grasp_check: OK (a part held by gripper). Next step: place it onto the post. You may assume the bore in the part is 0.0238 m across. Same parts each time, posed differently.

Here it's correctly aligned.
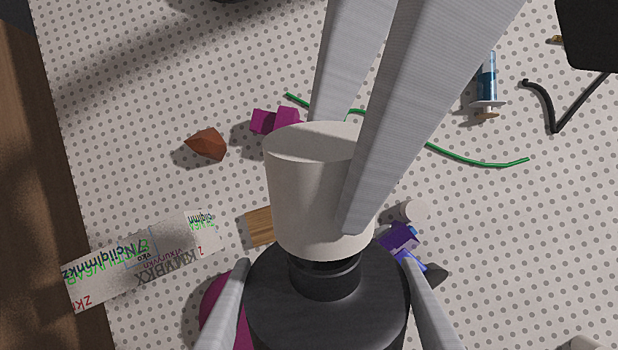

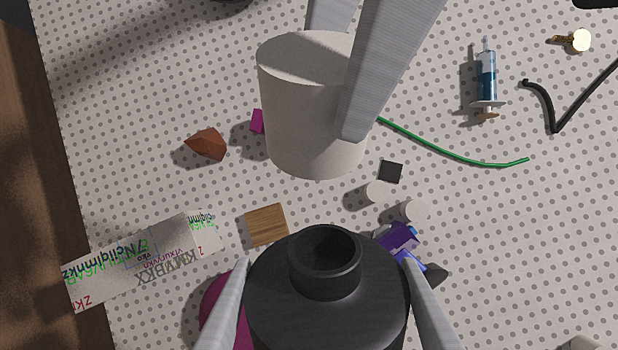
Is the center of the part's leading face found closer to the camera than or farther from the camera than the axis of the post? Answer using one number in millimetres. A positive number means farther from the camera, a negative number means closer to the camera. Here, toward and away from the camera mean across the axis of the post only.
12
